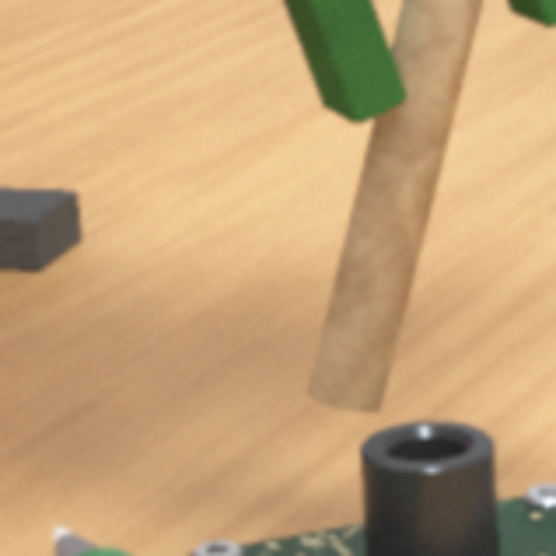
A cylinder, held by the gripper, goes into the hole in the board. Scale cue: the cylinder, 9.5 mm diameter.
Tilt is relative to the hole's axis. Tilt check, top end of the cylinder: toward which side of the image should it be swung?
Left
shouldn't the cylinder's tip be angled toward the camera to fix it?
no
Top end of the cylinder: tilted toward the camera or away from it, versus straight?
Away
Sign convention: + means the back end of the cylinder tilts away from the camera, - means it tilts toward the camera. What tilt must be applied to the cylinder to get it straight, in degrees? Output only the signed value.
-7.2
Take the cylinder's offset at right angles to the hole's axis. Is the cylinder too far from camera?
Yes
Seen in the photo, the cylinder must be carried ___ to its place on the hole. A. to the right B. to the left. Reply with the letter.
A
